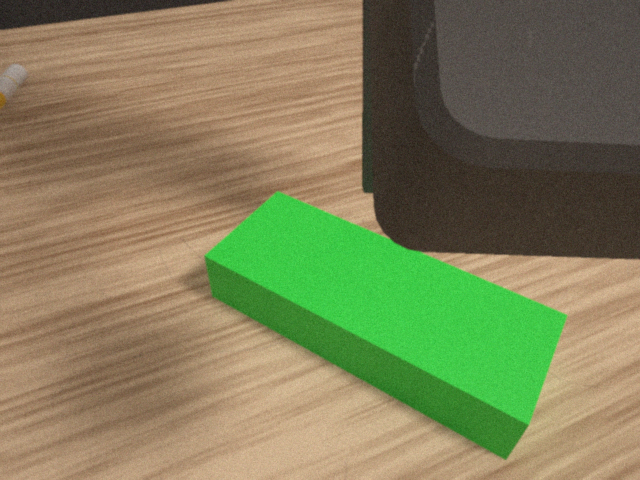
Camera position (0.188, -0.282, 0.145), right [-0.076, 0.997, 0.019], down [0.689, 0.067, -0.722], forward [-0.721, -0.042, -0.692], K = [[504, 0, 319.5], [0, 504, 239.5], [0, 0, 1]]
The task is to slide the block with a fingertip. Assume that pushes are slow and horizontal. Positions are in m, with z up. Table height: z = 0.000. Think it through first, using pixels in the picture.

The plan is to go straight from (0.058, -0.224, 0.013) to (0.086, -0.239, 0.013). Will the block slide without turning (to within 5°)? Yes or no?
Center of mass: (374, 304)
Path: (499, 268) to (468, 328)
Looking along the push, its line passes 0.031 m left of the center of mass.
Pushing on the left turns it clockwise.
Answer: No
